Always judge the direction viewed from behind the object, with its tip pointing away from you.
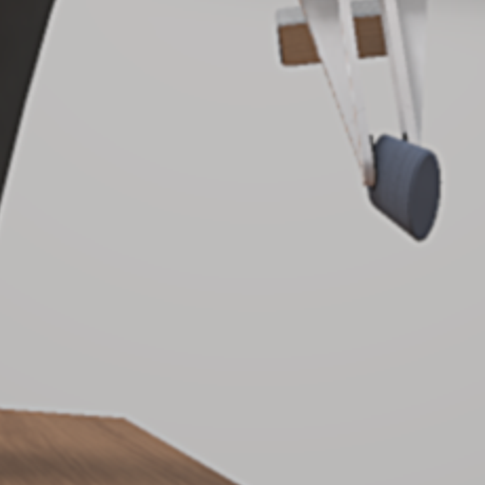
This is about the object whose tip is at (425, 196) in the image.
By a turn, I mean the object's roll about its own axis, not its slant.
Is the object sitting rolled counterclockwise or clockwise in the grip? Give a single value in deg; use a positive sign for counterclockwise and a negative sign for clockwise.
+12
